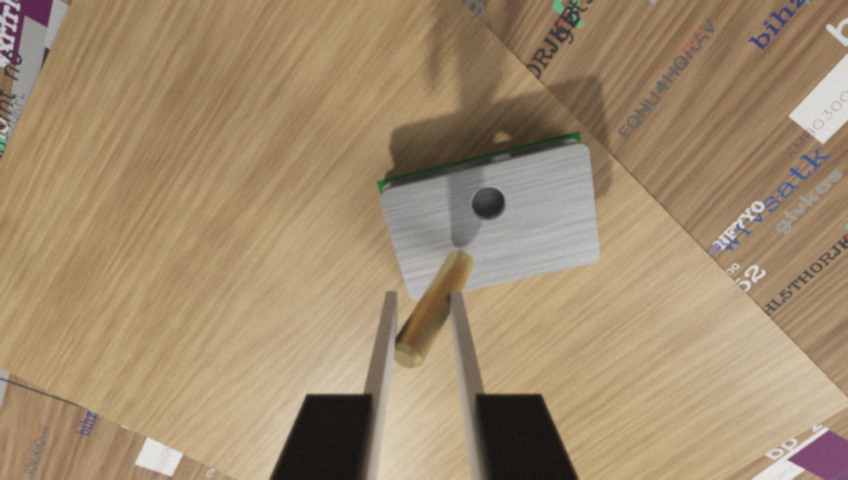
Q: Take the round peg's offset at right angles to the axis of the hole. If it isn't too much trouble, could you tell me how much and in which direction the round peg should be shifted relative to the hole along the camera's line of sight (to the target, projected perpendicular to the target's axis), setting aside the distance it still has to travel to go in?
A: 19 mm toward the camera

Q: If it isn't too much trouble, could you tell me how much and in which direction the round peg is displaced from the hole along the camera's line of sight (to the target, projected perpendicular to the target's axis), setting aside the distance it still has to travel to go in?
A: 19 mm away from the camera

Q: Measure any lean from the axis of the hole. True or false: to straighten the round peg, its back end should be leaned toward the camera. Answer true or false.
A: true

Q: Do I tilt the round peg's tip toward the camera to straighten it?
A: No.

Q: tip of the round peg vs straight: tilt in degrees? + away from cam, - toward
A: -10°

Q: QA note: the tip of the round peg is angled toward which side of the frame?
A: Right

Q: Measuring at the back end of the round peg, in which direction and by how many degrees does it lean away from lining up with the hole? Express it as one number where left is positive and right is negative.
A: +30°

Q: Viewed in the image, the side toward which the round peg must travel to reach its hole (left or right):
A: Right

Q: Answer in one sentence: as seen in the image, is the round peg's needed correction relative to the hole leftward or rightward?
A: Its needed correction is rightward.

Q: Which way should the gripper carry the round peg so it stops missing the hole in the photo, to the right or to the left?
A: It should carry it to the right.
